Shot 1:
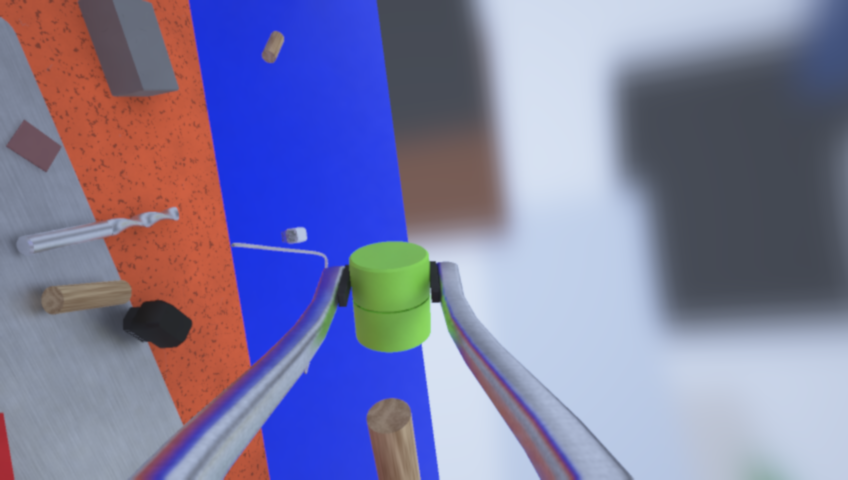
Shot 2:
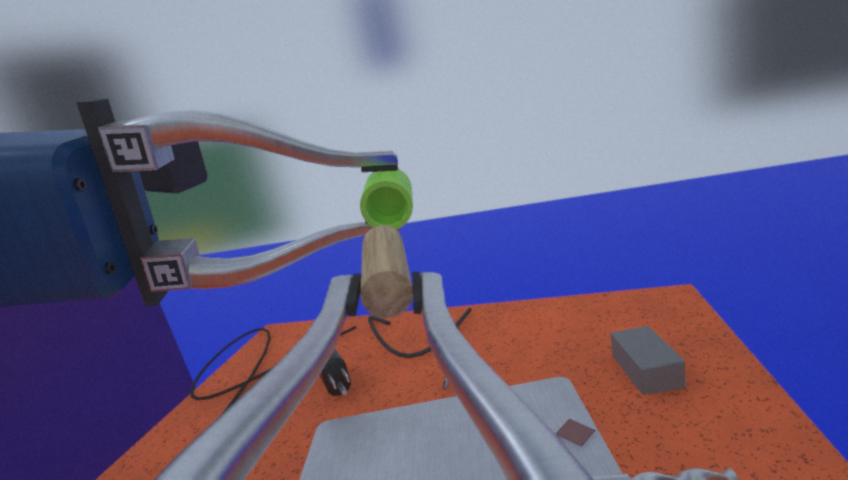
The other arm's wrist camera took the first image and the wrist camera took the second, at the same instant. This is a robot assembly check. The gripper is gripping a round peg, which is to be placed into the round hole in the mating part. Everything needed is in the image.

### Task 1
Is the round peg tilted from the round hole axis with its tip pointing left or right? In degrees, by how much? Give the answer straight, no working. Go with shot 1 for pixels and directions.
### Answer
left, 4 degrees

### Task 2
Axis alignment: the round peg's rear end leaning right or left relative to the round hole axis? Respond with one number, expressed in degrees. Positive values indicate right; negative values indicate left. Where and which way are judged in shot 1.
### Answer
+4

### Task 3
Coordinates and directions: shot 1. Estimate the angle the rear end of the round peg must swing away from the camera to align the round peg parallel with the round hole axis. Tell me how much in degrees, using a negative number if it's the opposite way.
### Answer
-4

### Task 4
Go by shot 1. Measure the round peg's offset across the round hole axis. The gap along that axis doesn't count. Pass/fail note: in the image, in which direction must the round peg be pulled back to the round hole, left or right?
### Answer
Right

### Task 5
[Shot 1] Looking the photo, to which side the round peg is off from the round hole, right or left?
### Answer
Left
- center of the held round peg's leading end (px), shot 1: (388, 415)
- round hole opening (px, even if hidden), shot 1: (393, 330)
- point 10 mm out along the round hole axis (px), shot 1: (395, 359)
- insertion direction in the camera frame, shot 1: [-0.03, -0.94, -0.34]
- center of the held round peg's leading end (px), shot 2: (382, 244)
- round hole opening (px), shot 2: (386, 206)
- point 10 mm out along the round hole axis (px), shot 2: (385, 215)
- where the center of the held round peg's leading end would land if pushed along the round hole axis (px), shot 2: (386, 213)
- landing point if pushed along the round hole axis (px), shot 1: (382, 331)

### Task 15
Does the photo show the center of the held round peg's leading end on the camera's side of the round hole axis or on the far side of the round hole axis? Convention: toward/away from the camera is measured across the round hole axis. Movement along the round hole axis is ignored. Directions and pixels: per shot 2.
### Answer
far side

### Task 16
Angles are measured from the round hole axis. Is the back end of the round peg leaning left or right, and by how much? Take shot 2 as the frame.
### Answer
Right, 4°

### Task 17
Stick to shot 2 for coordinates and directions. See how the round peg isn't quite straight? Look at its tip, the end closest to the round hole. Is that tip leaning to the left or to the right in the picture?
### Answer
Left
